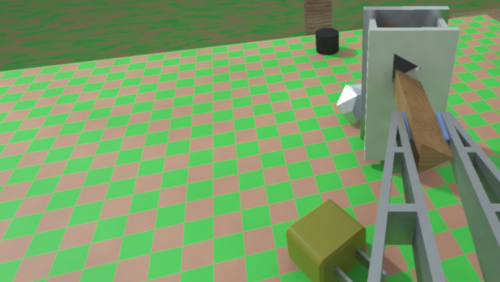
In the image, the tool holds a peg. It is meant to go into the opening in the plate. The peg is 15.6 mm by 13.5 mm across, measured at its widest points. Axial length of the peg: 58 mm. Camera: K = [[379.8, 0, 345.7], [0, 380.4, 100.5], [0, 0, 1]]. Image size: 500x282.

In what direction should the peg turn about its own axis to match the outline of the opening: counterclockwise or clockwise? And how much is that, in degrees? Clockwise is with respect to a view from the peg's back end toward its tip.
0°
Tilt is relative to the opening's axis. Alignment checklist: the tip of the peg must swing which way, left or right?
right
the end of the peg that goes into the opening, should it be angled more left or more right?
right
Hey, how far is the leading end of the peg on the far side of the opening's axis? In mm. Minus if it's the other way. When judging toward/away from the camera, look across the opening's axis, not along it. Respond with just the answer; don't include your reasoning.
5.8
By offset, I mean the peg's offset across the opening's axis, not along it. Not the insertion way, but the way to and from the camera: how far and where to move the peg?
5.8 mm closer to the camera
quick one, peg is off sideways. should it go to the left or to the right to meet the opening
to the right
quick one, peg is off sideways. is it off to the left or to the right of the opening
to the left
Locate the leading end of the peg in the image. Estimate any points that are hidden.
(403, 82)
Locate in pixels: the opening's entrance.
(402, 68)
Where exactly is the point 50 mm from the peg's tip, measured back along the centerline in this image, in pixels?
(425, 145)
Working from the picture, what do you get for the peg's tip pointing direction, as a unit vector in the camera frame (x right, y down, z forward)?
[-0.06, -0.54, 0.84]
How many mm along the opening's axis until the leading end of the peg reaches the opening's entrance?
3.2 mm
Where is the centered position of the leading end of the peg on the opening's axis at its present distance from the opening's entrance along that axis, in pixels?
(403, 71)
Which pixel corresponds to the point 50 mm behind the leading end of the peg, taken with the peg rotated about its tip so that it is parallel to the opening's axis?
(421, 145)
